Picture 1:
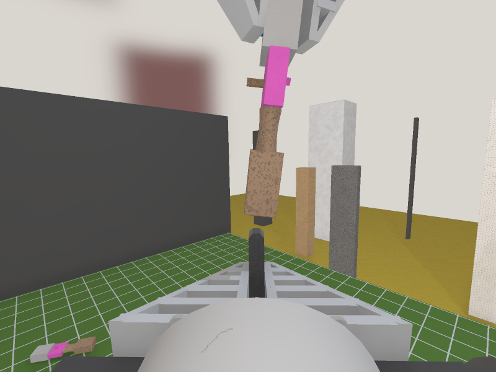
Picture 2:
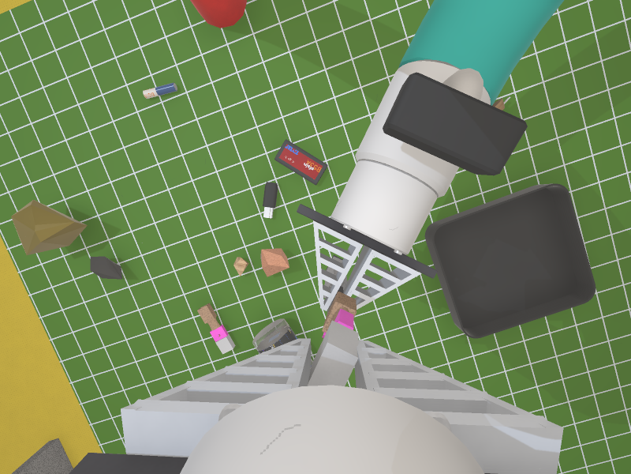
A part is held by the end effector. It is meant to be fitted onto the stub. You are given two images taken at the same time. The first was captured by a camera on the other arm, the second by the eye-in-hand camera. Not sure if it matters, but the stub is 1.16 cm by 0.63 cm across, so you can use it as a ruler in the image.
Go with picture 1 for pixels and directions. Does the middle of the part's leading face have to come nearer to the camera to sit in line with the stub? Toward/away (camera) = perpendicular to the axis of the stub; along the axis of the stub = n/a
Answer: no
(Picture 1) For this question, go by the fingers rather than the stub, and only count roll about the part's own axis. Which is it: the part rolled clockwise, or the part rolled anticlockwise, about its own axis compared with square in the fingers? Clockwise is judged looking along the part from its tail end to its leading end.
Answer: clockwise
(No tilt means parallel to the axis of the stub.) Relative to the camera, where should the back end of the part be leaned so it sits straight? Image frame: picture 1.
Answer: Away from the camera
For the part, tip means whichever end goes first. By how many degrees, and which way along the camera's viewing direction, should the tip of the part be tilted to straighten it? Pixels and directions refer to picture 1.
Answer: 5° toward the camera
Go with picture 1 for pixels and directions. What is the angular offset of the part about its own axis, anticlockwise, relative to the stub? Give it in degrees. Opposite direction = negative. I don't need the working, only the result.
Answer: 2
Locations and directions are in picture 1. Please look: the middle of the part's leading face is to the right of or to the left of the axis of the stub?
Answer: right
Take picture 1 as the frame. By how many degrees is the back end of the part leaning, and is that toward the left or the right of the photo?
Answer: 7°, toward the right.
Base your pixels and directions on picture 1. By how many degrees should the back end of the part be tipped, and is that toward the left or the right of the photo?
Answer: 7°, toward the left.
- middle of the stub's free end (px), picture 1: [256, 230]
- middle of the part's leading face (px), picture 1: [259, 210]
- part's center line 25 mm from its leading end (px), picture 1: [266, 144]
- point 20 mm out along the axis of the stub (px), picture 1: [255, 183]
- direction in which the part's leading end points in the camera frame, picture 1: [-0.10, 0.98, 0.16]
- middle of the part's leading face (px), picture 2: [341, 308]
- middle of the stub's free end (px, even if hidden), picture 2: [335, 314]
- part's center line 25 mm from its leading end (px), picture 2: [338, 323]
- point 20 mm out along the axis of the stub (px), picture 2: [336, 330]
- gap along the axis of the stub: 10.4 mm
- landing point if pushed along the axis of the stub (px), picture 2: [340, 301]
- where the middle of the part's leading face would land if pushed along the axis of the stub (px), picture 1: [259, 236]
